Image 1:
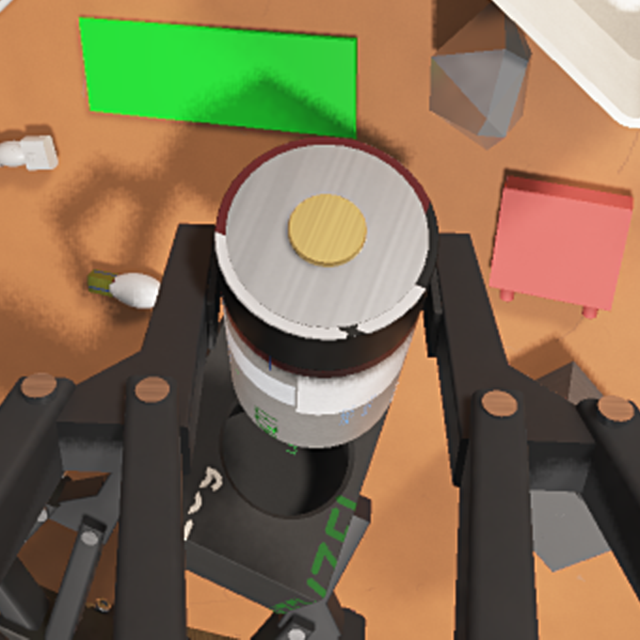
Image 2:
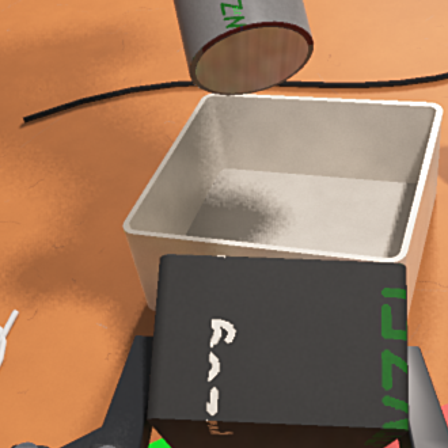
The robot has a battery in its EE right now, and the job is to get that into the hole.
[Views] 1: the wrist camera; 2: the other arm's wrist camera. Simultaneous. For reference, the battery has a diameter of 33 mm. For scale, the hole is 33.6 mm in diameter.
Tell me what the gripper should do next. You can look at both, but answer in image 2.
Tilt the battery's rear end 14 degrees to the right and 5 degrees further from the camera, pivoting on its leading end. Shift the battery 12 mm to the right and 4 mm further from the camera. Then guide it straight in.
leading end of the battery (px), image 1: [314, 365]
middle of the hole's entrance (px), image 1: [287, 446]
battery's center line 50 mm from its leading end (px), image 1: [324, 262]
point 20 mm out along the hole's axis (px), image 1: [310, 427]
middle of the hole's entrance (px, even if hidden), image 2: [291, 306]
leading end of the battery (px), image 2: [251, 62]
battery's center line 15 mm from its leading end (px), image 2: [239, 11]
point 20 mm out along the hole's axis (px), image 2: [293, 228]
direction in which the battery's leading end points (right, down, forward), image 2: [0.21, 0.96, -0.19]
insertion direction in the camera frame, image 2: [-0.05, 0.96, -0.27]
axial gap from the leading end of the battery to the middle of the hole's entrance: 64 mm
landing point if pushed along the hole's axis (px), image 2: [240, 298]
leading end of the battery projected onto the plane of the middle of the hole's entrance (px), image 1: [239, 440]
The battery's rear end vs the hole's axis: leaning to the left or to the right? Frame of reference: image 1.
left
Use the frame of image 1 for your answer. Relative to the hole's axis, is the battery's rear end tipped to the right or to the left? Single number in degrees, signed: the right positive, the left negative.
-15
